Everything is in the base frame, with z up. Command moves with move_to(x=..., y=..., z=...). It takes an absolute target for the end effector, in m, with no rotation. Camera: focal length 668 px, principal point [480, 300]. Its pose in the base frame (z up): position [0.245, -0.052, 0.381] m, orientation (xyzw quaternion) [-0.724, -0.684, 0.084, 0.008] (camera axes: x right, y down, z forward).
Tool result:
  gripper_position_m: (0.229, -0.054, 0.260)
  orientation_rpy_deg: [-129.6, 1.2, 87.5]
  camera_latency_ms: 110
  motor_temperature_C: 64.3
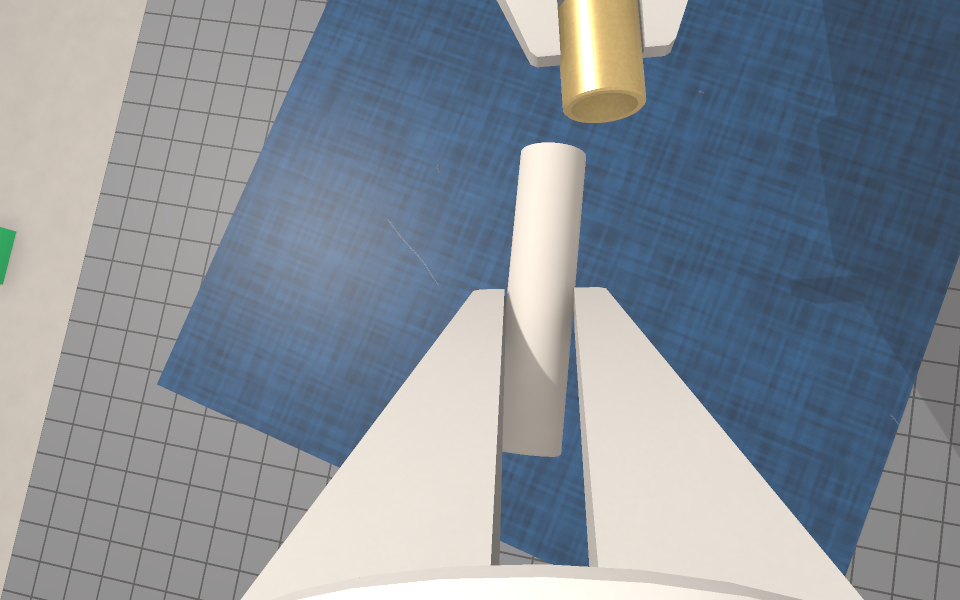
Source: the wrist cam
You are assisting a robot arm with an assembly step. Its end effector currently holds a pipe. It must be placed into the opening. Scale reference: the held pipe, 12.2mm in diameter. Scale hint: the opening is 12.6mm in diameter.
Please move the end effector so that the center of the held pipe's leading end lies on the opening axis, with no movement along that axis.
move_to(x=0.229, y=-0.044, z=0.259)
